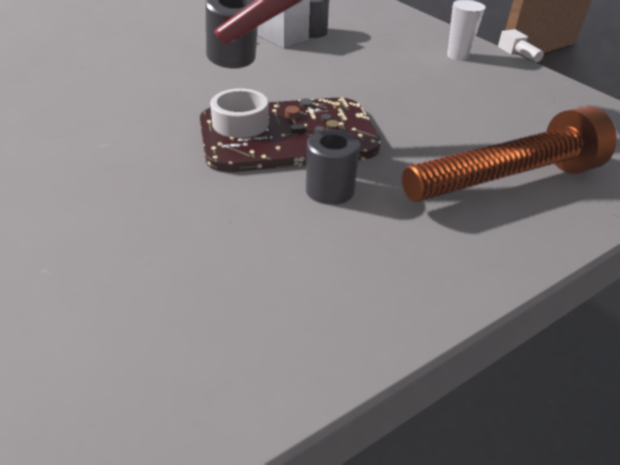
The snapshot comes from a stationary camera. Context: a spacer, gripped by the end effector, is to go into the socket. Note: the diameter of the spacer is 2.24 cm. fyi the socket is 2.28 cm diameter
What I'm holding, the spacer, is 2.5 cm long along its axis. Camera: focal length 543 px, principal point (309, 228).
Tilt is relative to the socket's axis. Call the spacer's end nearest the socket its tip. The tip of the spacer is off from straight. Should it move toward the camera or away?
toward
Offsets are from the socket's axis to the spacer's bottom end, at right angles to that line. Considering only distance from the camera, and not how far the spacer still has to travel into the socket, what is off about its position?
It is too close to the camera
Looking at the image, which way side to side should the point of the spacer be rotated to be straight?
Right
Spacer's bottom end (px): (231, 54)
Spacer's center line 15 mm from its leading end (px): (232, 23)
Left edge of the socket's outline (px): (216, 101)
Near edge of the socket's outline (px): (240, 112)
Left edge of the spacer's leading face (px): (205, 52)
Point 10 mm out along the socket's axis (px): (238, 82)
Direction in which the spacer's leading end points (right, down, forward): [-0.14, 0.63, 0.76]
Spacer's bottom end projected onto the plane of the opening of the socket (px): (234, 109)
